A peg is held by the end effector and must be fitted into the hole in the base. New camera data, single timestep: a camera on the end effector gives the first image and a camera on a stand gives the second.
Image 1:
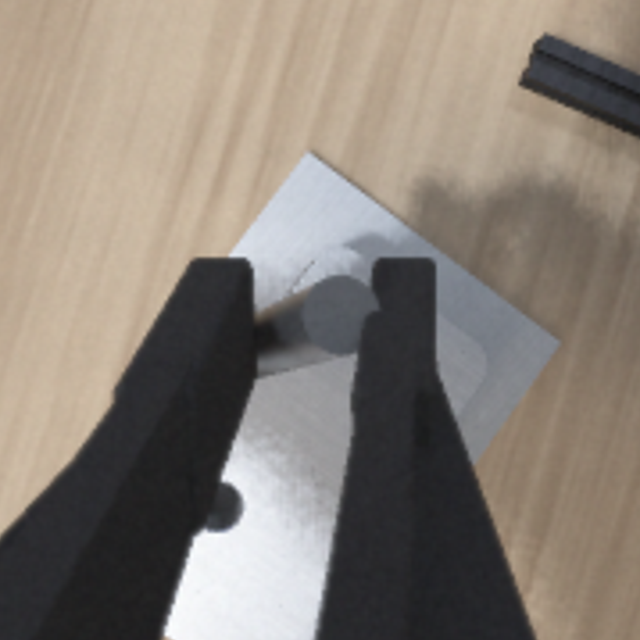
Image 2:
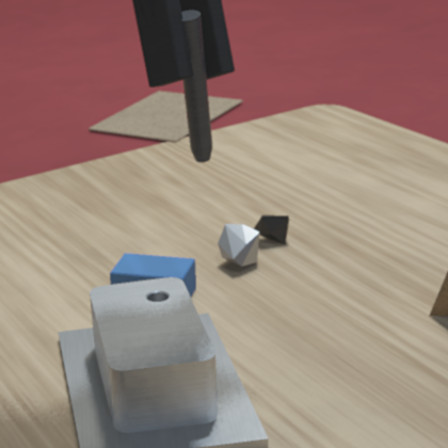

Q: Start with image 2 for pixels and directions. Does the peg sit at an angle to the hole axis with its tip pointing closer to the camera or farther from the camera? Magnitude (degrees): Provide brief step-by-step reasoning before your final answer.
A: If it were straight, the peg would be seen about 70° from end-on
It's seen about 59° from end-on
Its back end leans 70 - 59 = 11° closer to the camera, so its tip points farther from the camera
Answer: Farther, 11 degrees
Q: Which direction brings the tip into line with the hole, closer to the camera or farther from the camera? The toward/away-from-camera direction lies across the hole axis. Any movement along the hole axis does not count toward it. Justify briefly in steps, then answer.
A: Tip at (202, 158), hole at (157, 296)
Gap along the axis ≈ 65.7 mm
Pushed straight in, it lands at (208, 319)
Its miss has a component of 25.4 px closer to the camera
Scale that way ≈ 1.21 px/mm
Offset = 25.4 / 1.21 = 21.0 mm
Answer: Farther
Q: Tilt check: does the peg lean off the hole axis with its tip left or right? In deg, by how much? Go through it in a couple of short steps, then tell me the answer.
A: Tip at (202, 158)
50 mm back along its center line: (189, 28)
If it were straight, that would be at (197, 18)
The difference has a component of 9.2 px left
At about 3.06 px/mm, that's 9.2 / 3.06 = 3.0 mm
Its back end leans asin(3.0 / 50) = 3° that way, so its tip points right
Answer: Right, 3 degrees
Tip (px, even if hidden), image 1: (234, 354)
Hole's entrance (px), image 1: (217, 506)
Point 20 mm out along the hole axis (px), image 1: (218, 520)
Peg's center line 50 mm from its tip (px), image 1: (329, 319)
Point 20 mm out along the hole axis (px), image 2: (155, 251)
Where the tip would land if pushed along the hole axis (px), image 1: (227, 351)
